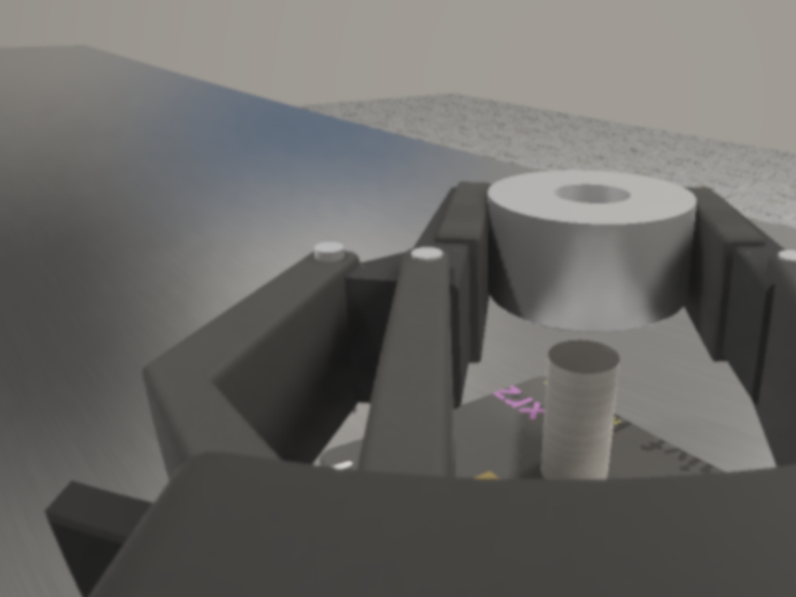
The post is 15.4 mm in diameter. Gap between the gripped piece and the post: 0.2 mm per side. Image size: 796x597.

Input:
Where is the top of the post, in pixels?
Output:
(583, 356)

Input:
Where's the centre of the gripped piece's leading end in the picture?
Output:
(588, 289)

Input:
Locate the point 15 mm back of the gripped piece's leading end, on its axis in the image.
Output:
(591, 222)

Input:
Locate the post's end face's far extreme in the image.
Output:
(585, 340)

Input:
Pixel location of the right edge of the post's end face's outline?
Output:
(619, 358)

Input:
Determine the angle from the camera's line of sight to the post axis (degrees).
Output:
62

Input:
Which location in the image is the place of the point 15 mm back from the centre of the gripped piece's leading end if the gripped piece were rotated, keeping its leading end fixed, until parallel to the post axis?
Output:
(593, 222)

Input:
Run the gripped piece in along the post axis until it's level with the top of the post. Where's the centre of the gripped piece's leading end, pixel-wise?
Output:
(583, 348)

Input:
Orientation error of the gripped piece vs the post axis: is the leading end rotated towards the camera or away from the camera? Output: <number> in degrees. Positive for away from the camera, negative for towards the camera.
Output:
0

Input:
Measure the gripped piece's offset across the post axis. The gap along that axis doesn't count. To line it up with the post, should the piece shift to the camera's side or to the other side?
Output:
the camera's side

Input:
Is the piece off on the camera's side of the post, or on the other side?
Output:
the other side

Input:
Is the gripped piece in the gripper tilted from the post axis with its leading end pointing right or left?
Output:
right

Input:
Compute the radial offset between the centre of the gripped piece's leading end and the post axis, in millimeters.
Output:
3.4
